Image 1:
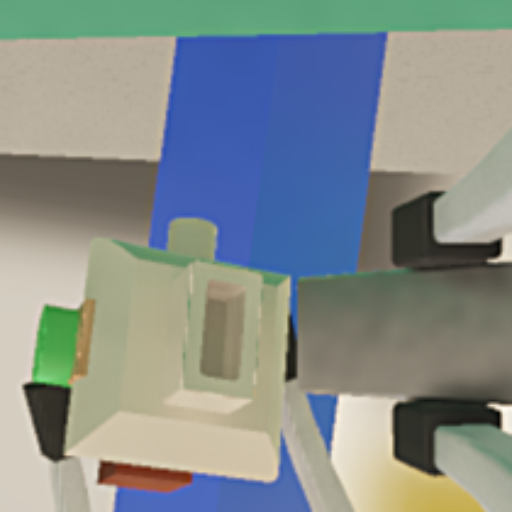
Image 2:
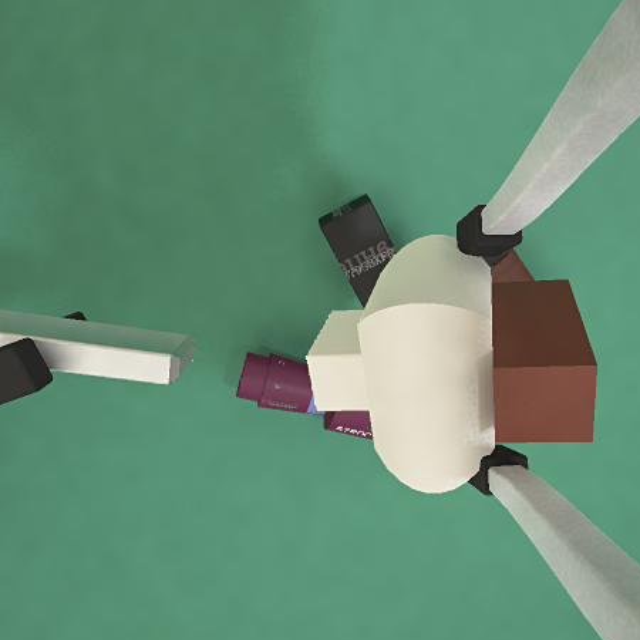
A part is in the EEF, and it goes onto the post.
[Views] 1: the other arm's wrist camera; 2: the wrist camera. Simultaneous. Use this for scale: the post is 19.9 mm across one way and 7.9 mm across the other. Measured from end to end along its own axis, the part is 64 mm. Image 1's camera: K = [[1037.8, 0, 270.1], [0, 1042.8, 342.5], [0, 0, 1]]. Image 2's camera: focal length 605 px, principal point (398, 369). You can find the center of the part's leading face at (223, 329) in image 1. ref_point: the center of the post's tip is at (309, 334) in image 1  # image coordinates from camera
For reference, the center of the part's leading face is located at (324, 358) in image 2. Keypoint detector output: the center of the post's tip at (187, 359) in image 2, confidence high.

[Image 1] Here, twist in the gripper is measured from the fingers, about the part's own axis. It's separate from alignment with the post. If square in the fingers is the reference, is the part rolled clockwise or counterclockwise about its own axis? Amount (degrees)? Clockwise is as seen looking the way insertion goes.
27° counterclockwise
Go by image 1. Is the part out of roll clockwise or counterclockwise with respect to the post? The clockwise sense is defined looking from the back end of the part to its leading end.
counterclockwise
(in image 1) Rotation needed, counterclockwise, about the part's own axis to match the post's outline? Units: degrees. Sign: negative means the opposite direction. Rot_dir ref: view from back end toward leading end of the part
-12
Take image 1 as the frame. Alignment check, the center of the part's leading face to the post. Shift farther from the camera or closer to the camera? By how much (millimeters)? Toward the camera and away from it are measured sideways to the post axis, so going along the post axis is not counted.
5 mm closer
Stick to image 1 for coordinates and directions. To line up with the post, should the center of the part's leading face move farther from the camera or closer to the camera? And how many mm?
5 mm closer
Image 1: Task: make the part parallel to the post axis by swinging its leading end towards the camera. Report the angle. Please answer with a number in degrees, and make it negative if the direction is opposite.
-14
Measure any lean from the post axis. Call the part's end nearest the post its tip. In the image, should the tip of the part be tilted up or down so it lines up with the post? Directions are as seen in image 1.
down
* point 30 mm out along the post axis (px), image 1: (214, 335)
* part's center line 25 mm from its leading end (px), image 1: (187, 357)
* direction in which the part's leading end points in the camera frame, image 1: [0.37, -0.24, -0.90]
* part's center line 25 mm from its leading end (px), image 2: (420, 355)
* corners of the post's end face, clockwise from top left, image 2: (195, 340), (193, 360), (177, 381), (179, 358)
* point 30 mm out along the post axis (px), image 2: (306, 375)
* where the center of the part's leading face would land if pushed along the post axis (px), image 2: (189, 340)
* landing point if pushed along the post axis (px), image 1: (330, 328)
